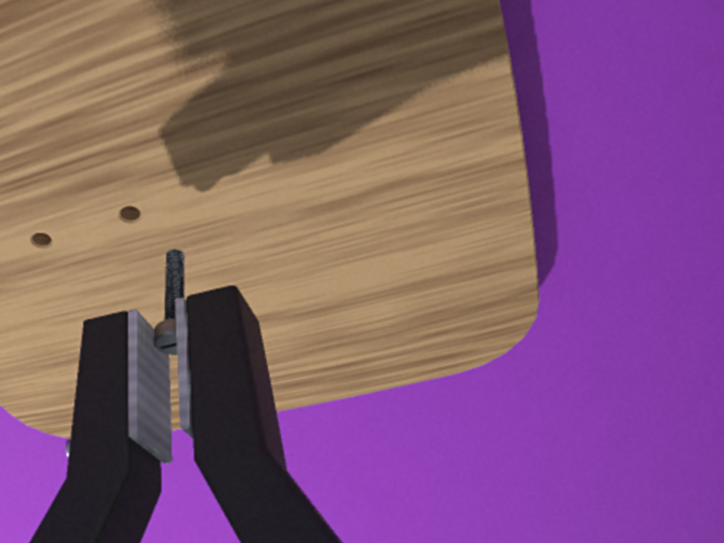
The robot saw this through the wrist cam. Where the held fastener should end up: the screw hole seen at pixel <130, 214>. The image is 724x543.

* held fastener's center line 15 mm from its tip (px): [174, 333]
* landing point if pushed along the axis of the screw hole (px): [177, 210]
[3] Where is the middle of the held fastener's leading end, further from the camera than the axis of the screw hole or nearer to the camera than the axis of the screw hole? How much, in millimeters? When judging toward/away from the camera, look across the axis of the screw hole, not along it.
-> nearer, 2 mm
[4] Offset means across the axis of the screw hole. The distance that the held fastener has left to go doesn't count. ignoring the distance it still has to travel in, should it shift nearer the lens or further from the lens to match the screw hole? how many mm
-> further from the lens, 2 mm
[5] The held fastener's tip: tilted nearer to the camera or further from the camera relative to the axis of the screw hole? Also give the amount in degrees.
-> 0°
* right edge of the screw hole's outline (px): [140, 215]
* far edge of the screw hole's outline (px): [129, 221]
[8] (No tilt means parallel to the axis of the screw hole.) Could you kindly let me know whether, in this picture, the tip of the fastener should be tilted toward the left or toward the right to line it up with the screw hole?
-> The tip should be tilted toward the right.
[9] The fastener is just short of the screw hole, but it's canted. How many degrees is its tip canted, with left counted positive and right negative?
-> +2°
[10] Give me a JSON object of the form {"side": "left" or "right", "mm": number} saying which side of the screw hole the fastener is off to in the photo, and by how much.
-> {"side": "right", "mm": 8}
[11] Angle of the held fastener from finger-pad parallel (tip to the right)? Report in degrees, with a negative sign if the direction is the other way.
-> 0
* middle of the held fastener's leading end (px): [175, 254]
